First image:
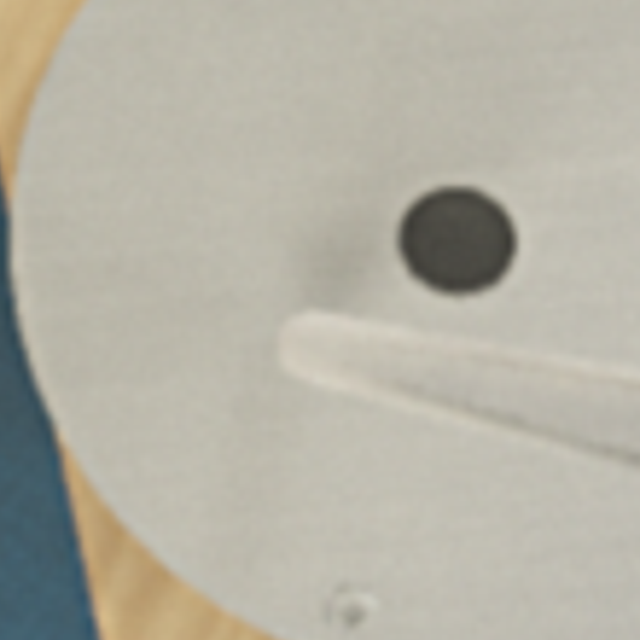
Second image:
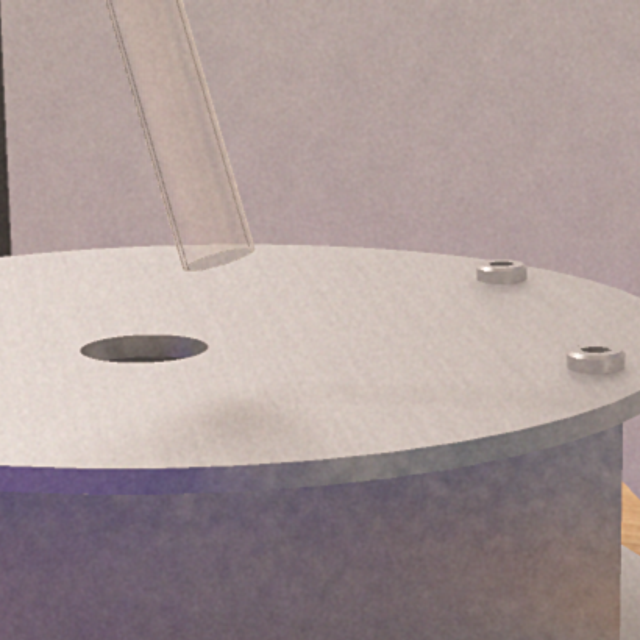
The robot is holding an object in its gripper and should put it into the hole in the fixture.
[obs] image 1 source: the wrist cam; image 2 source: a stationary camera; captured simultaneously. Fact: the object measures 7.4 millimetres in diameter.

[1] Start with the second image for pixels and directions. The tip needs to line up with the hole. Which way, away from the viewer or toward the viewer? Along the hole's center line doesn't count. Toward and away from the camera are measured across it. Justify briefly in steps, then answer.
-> The second image: tip at [218, 259], hole at [144, 348]
The first image: tip at [312, 346], hole at [457, 242]
Let g be the gap along the axis, d the offset away from the second image's camera, and s the offset to the right in the second image
s ≈ 7.9 mm
In the second image it looks 8.5 mm out along the axis: 0.98 g + 0.22 d = 8.5
In the first image it looks -13.1 mm across the axis (right is positive): 0.98 d + 0.21 s = -13.1
Solving: g = 12.1 mm, d = -15.1 mm
Answer: Away

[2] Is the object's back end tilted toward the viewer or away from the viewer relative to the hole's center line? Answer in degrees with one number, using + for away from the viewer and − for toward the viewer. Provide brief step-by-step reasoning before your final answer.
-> If it were straight, the object would be seen about 79° from end-on
It's seen about 101° from end-on
Its back end leans 101 - 79 = 22° away from the viewer, so its tip points toward the viewer
Answer: 22

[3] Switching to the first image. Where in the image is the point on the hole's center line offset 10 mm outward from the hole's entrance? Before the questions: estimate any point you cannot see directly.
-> [452, 268]

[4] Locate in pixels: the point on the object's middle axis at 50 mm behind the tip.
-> [455, 379]

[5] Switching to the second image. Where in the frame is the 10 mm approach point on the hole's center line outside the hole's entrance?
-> [141, 254]

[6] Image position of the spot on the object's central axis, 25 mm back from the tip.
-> [149, 21]

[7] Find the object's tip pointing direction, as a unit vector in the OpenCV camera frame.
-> [0.28, 0.95, -0.11]

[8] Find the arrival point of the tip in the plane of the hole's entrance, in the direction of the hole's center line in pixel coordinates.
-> [221, 379]

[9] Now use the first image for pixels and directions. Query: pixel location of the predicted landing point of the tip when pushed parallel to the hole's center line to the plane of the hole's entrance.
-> [324, 310]
